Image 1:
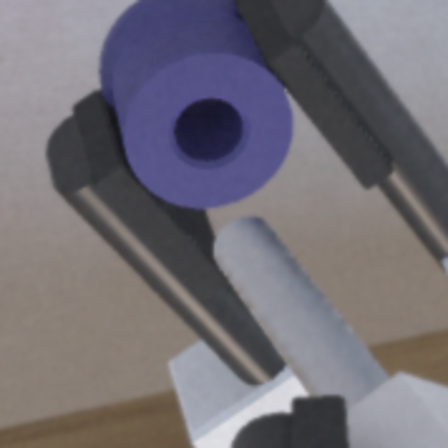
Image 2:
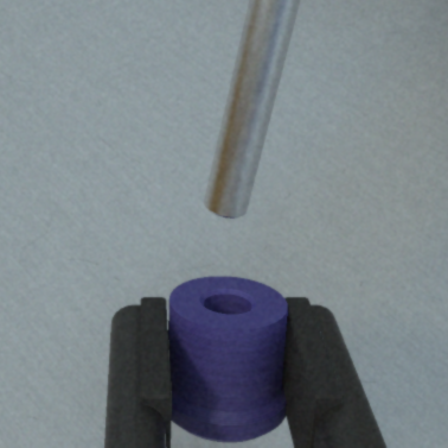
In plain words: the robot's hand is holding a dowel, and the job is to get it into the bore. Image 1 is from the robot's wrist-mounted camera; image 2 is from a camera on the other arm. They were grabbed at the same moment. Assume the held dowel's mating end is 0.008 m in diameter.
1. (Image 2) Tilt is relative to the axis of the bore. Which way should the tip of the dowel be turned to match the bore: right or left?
Right
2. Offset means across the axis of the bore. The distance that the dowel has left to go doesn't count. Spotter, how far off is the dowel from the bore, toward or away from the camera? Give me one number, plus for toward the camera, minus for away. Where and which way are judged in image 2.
+5.1 mm
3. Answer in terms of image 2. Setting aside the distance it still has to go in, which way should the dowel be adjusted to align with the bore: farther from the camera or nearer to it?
Farther
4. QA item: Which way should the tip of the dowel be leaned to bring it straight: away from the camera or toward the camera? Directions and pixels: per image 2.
The tip should be leaned 6° toward the camera.
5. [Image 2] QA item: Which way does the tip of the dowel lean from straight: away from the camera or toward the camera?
The tip leans 6° away from the camera.
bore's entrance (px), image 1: [209, 132]
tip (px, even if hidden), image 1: [242, 242]
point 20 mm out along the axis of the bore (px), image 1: [233, 203]
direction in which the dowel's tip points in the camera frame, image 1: [-0.38, -0.40, 0.84]
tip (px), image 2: [224, 209]
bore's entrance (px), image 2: [227, 300]
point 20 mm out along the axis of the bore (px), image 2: [232, 203]
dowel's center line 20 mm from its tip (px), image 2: [249, 105]
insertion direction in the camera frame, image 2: [-0.01, 0.96, 0.28]
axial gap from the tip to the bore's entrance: 20.6 mm
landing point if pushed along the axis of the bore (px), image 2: [219, 312]
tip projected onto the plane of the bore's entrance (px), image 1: [216, 166]
